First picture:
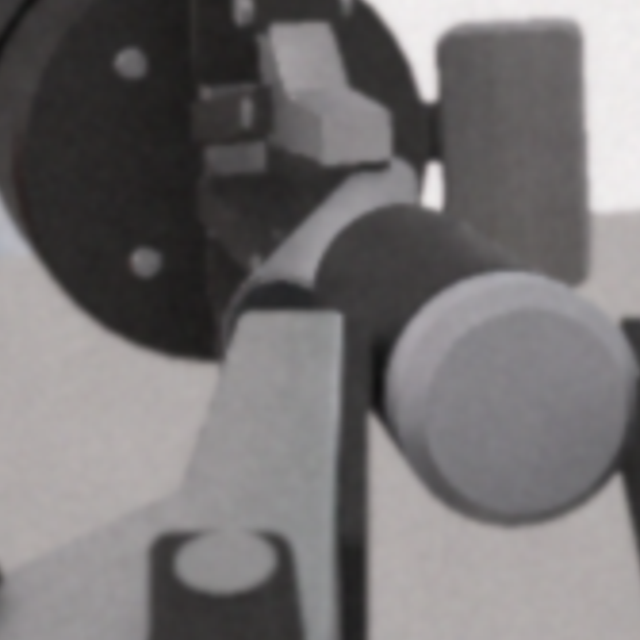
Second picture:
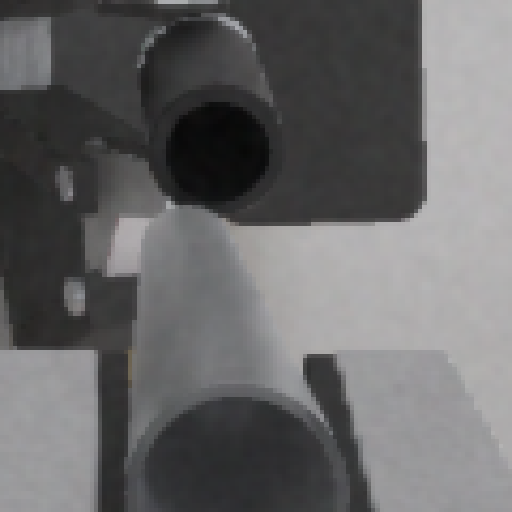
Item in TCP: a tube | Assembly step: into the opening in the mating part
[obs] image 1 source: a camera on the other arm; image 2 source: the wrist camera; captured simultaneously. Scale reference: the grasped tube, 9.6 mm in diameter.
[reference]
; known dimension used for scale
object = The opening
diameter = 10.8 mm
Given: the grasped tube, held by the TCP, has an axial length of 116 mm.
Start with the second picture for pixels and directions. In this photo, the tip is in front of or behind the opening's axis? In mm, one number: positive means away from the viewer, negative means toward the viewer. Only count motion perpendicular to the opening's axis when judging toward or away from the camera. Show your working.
Tip at [187, 252], opening at [217, 152]
Gap along the axis ≈ 5.5 mm
Pushed straight in, it lands at [184, 235]
Its miss has a component of 74.7 px away from the viewer
Scale that way ≈ 9.16 px/mm
Offset = 74.7 / 9.16 = 8.2 mm
Final answer: 8.2
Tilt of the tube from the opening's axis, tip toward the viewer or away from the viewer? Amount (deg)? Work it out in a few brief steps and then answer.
Tip at [187, 252]
50 mm back along its center line: [199, 311]
If it were straight, that would be at [220, 466]
The difference has a component of 148.6 px toward the viewer
At about 11.95 px/mm, that's 148.6 / 11.95 = 12.4 mm
Its tail end leans asin(12.4 / 50) = 14° that way, so its tip points away from the viewer
Final answer: 14° away
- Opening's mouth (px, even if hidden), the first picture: [403, 294]
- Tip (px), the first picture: [281, 332]
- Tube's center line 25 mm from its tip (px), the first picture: [315, 285]
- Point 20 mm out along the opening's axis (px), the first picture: [360, 254]
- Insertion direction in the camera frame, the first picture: [0.17, 0.12, -0.98]
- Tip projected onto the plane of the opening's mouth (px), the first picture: [289, 347]
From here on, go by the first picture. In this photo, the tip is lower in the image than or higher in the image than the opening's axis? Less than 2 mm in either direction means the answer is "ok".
Lower
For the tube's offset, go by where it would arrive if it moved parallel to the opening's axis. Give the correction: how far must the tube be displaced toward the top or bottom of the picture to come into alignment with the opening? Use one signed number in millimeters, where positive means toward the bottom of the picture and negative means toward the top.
-3.8 mm
